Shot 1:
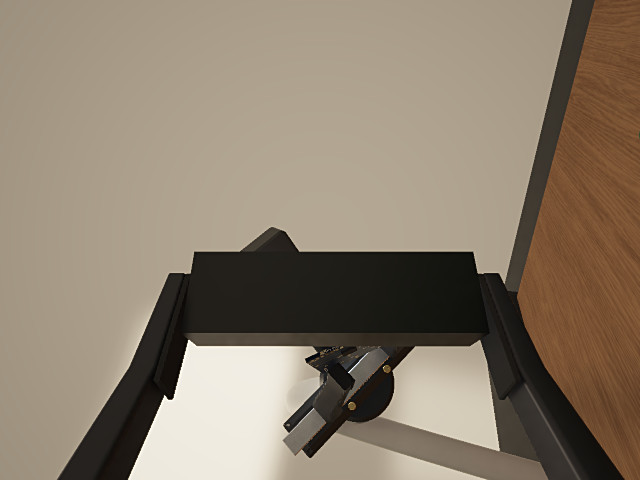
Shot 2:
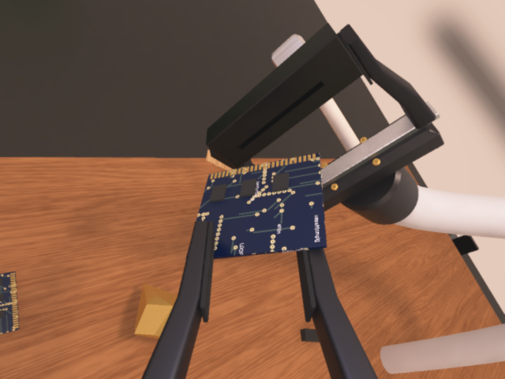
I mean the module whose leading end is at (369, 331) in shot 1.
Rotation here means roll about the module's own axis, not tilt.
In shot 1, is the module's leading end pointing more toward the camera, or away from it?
toward
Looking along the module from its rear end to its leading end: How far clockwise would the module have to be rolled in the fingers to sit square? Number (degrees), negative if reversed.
+21
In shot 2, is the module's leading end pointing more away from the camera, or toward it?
away
